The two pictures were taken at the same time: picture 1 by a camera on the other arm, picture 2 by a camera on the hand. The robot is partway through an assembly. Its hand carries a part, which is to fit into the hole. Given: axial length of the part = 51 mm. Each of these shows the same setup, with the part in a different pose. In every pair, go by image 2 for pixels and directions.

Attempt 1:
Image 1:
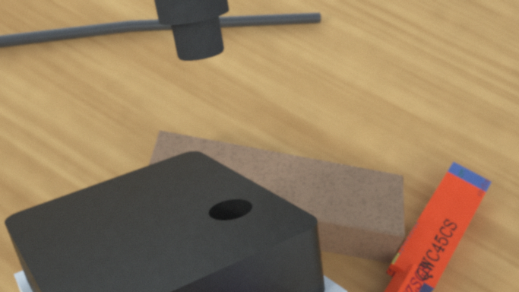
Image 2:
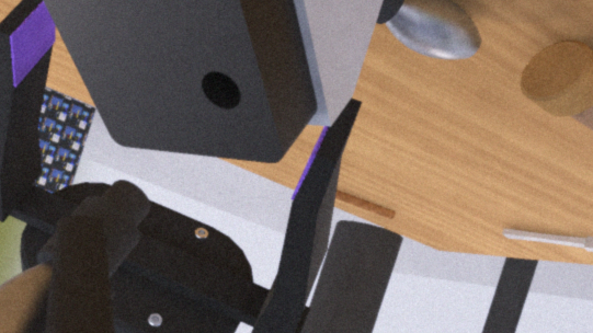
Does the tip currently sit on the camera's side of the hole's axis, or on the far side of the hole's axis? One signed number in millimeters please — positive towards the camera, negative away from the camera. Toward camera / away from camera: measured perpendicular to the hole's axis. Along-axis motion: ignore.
0.0

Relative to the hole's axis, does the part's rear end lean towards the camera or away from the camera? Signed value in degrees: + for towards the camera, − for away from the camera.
0

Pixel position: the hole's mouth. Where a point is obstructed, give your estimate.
(220,90)

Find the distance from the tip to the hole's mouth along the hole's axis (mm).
29.6 mm

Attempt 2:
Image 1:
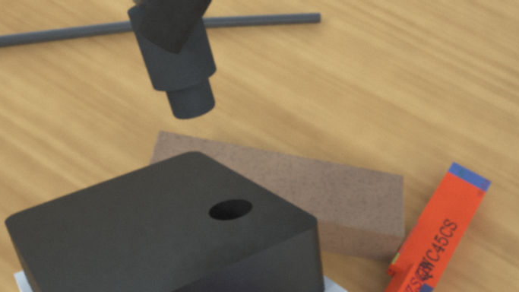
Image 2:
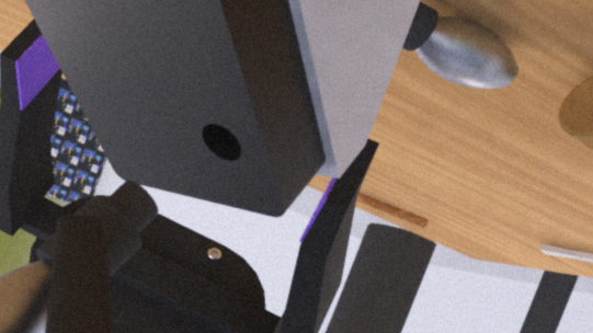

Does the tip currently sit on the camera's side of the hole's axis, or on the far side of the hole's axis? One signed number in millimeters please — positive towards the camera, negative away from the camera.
+1.4

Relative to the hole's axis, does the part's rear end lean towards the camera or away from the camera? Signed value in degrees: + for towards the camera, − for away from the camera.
-5

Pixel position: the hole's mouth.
(221,142)

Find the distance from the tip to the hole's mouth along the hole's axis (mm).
19.5 mm

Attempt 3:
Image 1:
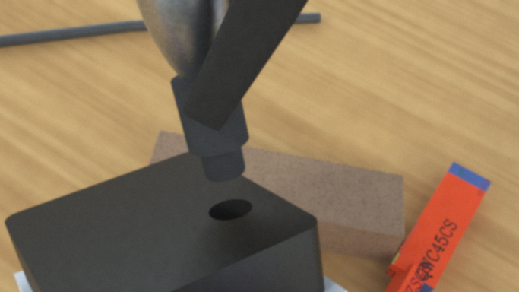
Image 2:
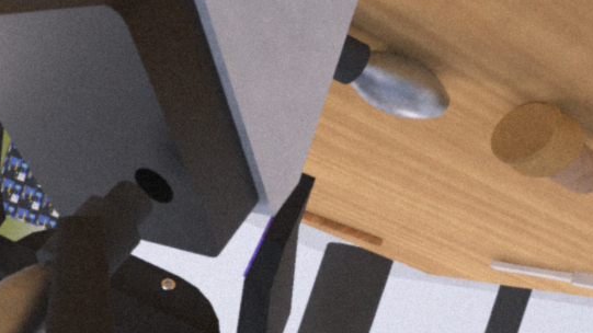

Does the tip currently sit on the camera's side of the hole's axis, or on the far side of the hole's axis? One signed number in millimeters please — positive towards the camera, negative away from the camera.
+3.5

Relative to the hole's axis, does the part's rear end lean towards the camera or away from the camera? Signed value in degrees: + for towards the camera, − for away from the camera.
-2

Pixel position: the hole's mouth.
(153,185)

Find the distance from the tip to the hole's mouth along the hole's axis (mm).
6.1 mm

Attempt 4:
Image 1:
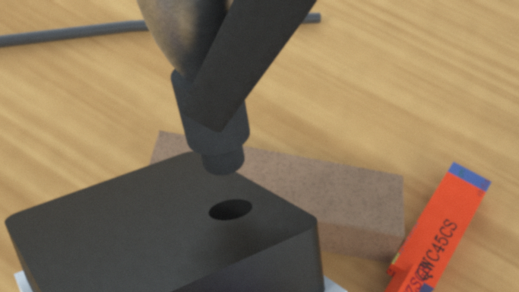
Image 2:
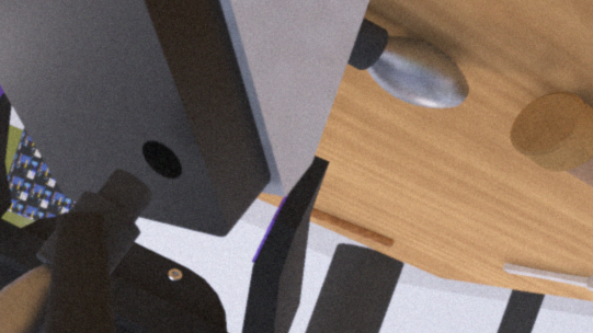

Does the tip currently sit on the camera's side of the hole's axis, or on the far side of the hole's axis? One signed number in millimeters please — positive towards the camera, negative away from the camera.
+2.6

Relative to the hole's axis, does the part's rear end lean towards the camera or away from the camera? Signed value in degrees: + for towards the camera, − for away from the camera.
-14

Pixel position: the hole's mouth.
(161,160)

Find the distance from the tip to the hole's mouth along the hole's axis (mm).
8.6 mm
